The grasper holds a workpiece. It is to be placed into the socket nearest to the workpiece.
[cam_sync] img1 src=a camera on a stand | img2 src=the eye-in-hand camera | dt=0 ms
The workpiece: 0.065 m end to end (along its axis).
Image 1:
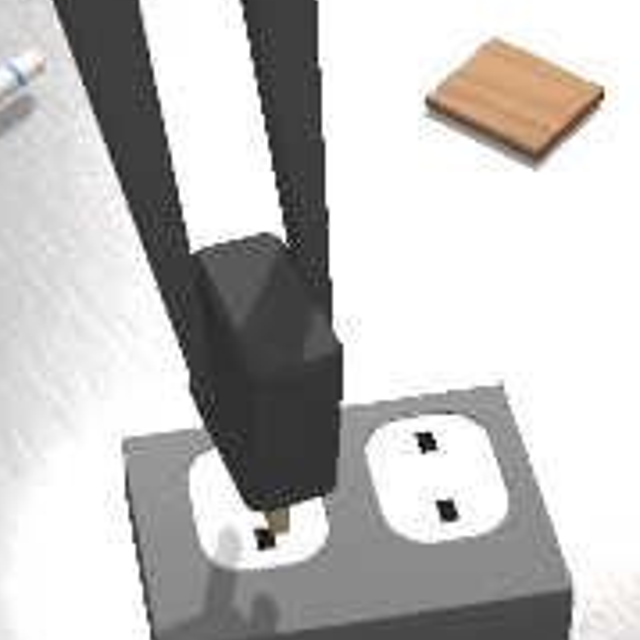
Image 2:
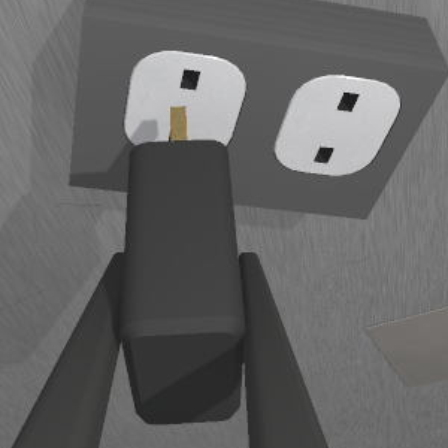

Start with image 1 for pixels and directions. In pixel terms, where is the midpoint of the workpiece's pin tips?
[259, 491]
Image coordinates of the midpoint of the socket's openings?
[257, 502]
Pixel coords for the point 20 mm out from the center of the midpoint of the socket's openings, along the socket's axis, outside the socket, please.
[255, 447]
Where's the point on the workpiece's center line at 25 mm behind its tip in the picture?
[261, 420]
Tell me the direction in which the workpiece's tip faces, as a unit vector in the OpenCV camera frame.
[-0.01, 0.79, 0.61]
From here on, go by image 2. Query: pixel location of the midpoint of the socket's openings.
[183, 109]
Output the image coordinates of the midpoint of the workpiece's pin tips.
[180, 142]
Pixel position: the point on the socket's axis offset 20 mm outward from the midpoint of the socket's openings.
[181, 162]
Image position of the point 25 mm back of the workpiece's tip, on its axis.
[181, 217]
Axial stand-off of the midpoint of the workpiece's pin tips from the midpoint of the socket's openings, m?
0.0091 m
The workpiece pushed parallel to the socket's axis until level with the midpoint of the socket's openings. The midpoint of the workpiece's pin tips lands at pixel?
[180, 119]
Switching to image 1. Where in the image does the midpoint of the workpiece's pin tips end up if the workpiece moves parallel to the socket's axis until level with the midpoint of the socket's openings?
[260, 515]
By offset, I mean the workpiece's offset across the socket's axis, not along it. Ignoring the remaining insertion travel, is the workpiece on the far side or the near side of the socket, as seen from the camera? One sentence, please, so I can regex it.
It is on the near side.
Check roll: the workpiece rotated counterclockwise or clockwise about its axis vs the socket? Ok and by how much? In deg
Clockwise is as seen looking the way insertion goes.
11° counterclockwise
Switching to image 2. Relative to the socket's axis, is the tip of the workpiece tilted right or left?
Left
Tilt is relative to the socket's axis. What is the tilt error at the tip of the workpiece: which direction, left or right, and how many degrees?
Left, 2°
